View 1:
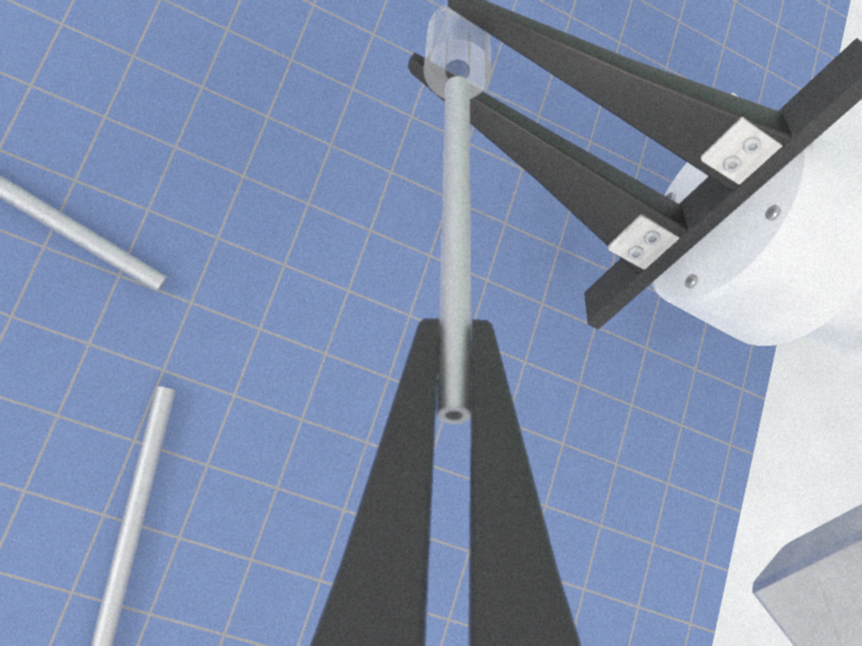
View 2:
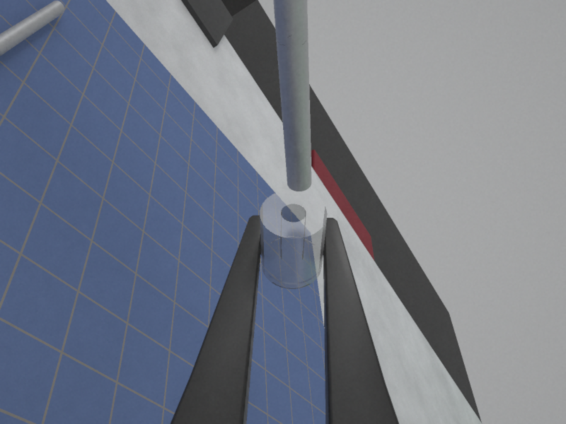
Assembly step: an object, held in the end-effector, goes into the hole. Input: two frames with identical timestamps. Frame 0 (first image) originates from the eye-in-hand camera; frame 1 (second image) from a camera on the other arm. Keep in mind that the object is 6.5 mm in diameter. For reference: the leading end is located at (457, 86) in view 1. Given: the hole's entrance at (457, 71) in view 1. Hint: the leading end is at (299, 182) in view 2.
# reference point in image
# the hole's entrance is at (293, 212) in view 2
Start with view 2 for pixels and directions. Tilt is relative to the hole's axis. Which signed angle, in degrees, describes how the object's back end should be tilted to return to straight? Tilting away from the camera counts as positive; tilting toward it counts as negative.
+3.3°
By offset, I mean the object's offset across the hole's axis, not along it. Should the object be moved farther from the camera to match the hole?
No
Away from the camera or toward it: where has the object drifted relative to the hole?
Away from it
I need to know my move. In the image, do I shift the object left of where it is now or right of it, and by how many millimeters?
Left of it, 1.3 mm
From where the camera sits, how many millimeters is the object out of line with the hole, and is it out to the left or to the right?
1.3 mm, to the right
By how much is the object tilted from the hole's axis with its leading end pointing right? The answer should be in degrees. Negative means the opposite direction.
+3.8
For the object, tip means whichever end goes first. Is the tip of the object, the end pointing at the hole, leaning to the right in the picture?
Yes
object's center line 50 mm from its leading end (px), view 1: (456, 215)
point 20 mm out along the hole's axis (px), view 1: (456, 109)
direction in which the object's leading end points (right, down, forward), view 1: [0.03, -0.78, 0.63]
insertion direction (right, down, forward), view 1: [0.04, -0.72, 0.69]
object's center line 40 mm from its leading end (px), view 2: (292, 49)
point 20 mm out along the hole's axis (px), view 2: (295, 158)
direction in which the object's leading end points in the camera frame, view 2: [0.06, 0.65, 0.76]
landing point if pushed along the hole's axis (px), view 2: (298, 211)
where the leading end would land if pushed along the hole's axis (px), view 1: (458, 66)
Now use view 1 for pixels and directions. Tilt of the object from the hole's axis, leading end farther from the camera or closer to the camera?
closer
